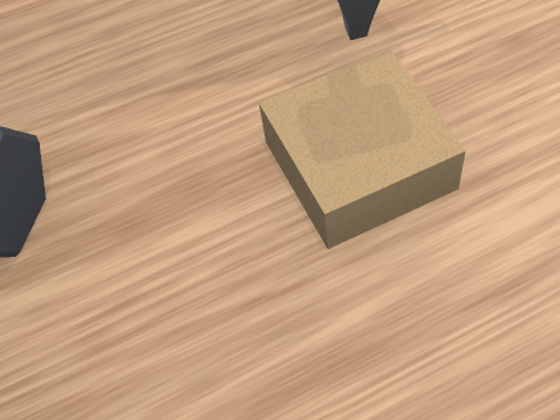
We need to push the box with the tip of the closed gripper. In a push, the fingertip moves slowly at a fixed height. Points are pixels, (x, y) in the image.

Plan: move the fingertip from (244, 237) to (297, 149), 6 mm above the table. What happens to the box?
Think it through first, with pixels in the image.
In the image, it goes mostly up.
The center of mass is at (360, 146). Projected to the push's height, it's at (360, 158).
The push's line passes left of the center of mass.
Pushing up, left of the center of mass, turns it clockwise.
Answer: It slides, and turns clockwise by about 25° (seen from above).
